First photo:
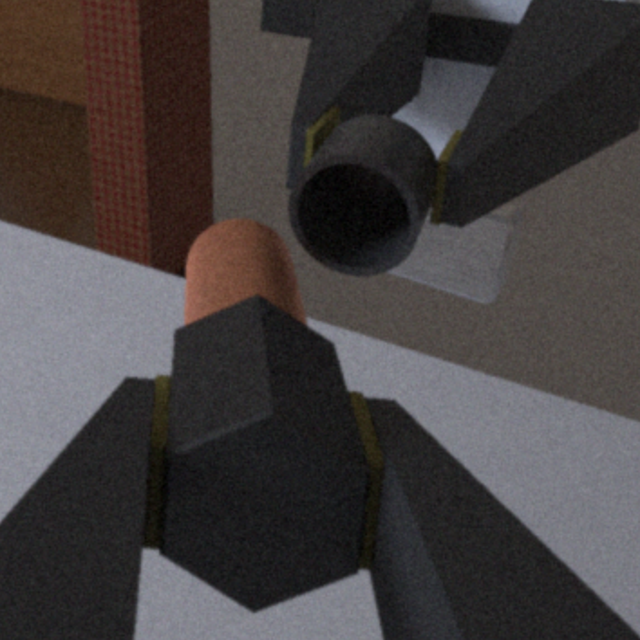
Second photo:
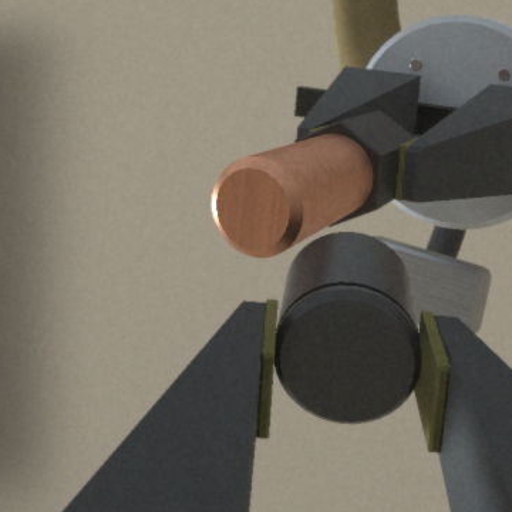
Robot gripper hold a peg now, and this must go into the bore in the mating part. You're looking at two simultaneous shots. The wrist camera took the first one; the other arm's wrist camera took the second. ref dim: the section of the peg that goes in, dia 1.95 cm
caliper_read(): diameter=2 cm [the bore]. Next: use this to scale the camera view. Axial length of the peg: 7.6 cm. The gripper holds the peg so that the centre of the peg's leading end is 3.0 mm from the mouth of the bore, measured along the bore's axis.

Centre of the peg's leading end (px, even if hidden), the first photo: [239, 265]
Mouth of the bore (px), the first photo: [352, 216]
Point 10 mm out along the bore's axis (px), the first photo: [339, 239]
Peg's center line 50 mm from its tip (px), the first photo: [252, 400]
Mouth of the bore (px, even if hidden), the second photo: [348, 290]
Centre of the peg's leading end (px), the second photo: [251, 209]
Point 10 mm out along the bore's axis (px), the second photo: [348, 267]
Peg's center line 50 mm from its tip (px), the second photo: [343, 170]
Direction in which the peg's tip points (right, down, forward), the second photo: [-0.43, 0.03, -0.90]
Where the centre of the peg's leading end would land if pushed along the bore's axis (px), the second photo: [249, 214]
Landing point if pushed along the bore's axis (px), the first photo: [244, 258]

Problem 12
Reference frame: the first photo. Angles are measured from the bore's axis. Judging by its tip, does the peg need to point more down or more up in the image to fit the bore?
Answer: up

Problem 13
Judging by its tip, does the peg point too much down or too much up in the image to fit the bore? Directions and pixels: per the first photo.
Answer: down

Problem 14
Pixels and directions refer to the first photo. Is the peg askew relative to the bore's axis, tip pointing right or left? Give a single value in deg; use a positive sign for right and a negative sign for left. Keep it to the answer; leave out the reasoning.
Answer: -20

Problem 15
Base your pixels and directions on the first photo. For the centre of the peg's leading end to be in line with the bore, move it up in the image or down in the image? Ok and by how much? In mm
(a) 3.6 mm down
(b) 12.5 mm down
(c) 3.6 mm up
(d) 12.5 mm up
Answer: d

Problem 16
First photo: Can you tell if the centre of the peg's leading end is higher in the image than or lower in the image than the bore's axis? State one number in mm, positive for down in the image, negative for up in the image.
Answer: 12.5
